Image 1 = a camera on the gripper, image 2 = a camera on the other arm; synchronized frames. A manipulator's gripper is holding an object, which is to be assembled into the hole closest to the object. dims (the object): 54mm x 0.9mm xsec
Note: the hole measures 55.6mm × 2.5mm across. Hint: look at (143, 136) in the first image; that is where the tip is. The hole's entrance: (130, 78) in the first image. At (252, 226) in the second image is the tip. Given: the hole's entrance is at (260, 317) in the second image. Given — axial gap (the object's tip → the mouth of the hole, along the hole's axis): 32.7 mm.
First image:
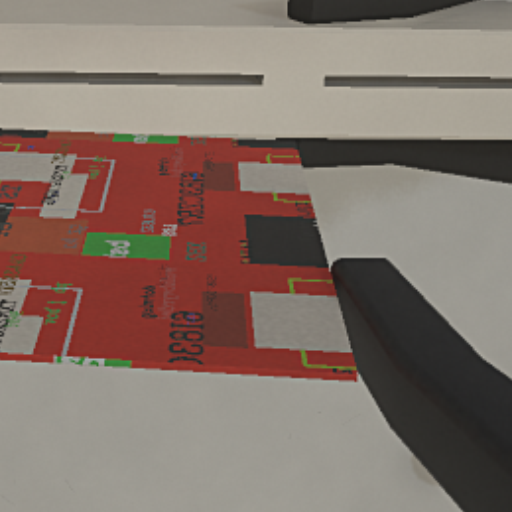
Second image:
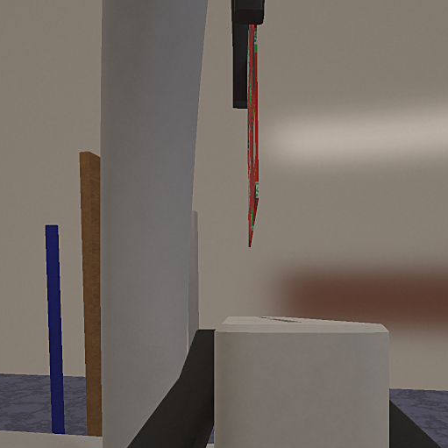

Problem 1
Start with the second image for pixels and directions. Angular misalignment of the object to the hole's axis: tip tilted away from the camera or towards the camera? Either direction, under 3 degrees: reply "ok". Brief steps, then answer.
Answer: Tip at (252, 226)
50 mm back along its center line: (251, 98)
If it were straight, that would be at (253, 88)
The difference has a component of 8.9 px away from the camera
At about 1.23 px/mm, that's 8.9 / 1.23 = 7.2 mm
Its tail end leans asin(7.2 / 50) = 8° that way, so its tip points towards the camera
Final answer: Towards

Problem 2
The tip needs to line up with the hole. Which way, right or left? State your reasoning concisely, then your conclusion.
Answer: Tip at (252, 226), hole at (260, 317)
Gap along the axis ≈ 32.7 mm
Pushed straight in, it lands at (252, 317)
Its miss has a component of 7.9 px left
Scale that way ≈ 2.77 px/mm
Offset = 7.9 / 2.77 = 2.9 mm
Final answer: Right

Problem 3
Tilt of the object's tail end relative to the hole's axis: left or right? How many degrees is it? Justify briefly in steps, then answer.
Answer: Tip at (252, 226)
50 mm back along its center line: (251, 98)
If it were straight, that would be at (253, 88)
The difference has a component of 1.7 px left
At about 2.71 px/mm, that's 1.7 / 2.71 = 0.6 mm
Its tail end leans asin(0.6 / 50) = 1° that way, so its tip points right
Final answer: 1 degree left
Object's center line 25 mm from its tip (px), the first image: (135, 181)
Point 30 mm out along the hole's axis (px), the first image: (144, 117)
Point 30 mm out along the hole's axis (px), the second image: (260, 234)
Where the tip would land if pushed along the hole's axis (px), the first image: (128, 92)
